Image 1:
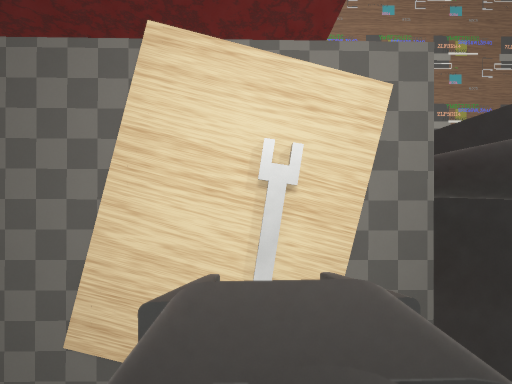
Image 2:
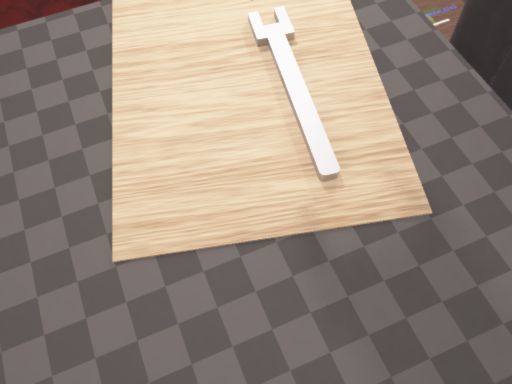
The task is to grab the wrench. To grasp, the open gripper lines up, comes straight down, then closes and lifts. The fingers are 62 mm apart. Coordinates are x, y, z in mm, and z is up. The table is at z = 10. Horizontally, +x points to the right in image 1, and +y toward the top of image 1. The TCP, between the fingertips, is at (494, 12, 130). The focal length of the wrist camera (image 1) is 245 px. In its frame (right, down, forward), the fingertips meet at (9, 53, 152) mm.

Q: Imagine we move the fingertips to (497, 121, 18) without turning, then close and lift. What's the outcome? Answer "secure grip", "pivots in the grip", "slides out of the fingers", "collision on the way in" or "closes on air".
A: pivots in the grip
